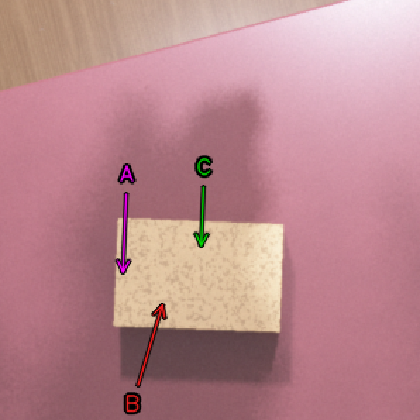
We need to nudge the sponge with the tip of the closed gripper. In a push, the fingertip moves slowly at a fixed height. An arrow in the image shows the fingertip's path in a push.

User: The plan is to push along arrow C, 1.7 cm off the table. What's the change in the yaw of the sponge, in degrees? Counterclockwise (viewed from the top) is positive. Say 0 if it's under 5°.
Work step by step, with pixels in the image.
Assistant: The push goes from (203, 186) to (201, 245).
In the image, it goes mostly down.
The center of mass is at (200, 276).
The push's line passes through the center of mass.
Pushing down, through the center of mass, slides it with almost no turn.
Answer: 0
